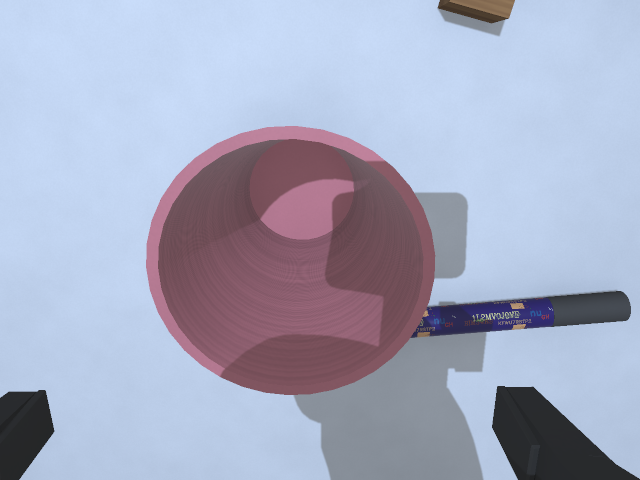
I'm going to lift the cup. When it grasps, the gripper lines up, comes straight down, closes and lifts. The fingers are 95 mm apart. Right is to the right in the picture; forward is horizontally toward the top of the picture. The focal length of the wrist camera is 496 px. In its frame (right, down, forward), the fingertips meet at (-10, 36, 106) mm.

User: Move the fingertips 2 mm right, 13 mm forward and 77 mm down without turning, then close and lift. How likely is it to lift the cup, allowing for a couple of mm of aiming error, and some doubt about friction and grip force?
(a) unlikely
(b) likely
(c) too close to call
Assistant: b

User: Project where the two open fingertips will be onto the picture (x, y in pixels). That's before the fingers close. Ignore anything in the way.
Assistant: (161, 237) and (429, 235)

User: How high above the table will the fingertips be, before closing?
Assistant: 83 mm
